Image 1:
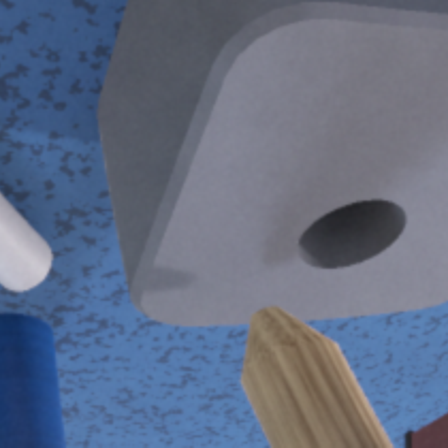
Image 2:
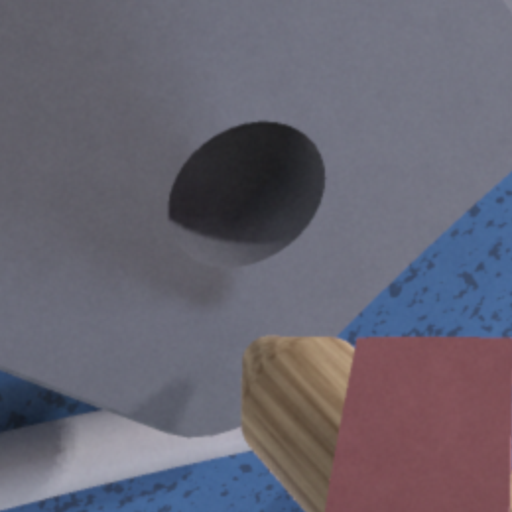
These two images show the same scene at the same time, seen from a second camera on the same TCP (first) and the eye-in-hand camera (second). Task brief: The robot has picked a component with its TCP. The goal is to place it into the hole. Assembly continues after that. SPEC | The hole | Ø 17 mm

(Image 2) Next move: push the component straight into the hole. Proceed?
Not yet. Swing the component's tail end 10° left and 2° towards the camera, pivoting on its tip. Move the component 7.6 mm right and 14.7 mm towards the camera. Then guide it straight in.
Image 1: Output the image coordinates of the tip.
[265, 313]
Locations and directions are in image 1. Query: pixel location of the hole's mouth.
[352, 235]
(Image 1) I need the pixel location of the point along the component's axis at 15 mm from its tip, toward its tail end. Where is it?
[308, 402]
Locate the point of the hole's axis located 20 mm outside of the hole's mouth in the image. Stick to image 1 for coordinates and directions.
[404, 346]
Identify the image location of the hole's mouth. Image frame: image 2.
[248, 197]
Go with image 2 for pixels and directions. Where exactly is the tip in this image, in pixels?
[260, 354]
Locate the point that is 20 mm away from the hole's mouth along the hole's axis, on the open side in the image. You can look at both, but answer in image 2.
[324, 304]
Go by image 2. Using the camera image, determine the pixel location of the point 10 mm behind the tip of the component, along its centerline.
[308, 404]
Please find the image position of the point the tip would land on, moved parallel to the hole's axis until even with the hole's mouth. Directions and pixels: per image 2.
[243, 324]
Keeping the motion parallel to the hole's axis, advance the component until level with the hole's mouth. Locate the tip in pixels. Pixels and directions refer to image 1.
[254, 282]
